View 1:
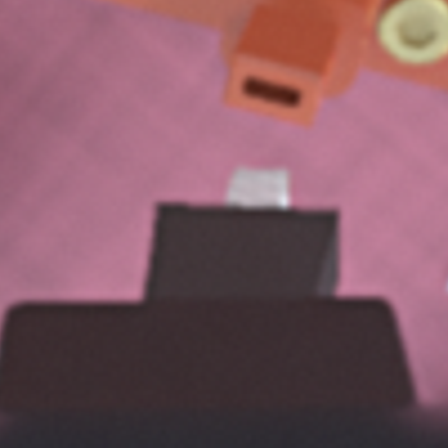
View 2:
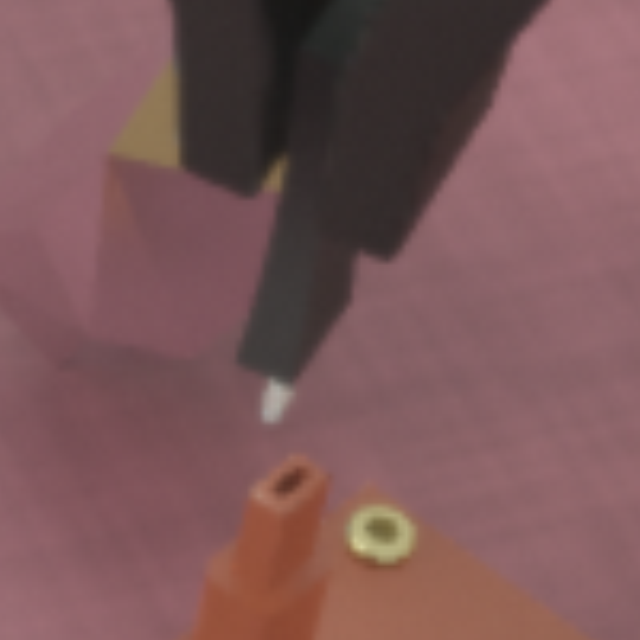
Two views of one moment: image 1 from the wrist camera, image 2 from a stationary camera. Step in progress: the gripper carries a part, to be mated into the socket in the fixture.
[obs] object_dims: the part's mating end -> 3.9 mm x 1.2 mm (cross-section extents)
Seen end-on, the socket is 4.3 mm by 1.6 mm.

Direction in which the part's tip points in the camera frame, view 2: [-0.04, 0.59, 0.81]
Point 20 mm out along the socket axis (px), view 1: (221, 214)
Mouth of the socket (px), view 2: (291, 481)
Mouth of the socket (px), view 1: (271, 92)

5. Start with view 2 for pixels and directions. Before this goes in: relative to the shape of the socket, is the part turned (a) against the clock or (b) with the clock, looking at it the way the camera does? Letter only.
a

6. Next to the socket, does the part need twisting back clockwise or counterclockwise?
clockwise
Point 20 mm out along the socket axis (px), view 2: (330, 323)

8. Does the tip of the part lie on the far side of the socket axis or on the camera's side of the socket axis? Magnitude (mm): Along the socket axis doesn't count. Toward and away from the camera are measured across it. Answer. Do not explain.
0.0 mm

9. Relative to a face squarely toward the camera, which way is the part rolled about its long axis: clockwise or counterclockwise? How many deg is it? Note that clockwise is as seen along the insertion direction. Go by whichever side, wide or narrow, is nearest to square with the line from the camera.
Unclear from this view: probably between 37° clockwise and 8° counterclockwise. I'd look again from closer, or from another side.

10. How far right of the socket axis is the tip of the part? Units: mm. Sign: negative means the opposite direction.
-2.7
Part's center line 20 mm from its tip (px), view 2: (310, 253)
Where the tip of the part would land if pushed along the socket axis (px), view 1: (281, 126)
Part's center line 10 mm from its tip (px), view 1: (247, 244)

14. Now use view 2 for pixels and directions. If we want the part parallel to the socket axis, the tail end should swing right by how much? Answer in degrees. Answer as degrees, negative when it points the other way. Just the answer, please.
1
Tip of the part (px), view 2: (277, 406)
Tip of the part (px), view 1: (262, 177)
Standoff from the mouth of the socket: 8.7 mm
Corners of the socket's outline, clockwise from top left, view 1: (244, 74), (303, 90), (298, 110), (239, 94)
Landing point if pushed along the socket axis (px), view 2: (261, 474)

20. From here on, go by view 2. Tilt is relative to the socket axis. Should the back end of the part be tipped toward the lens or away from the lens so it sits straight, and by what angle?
Away from the lens, 4°

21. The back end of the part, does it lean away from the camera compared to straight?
No
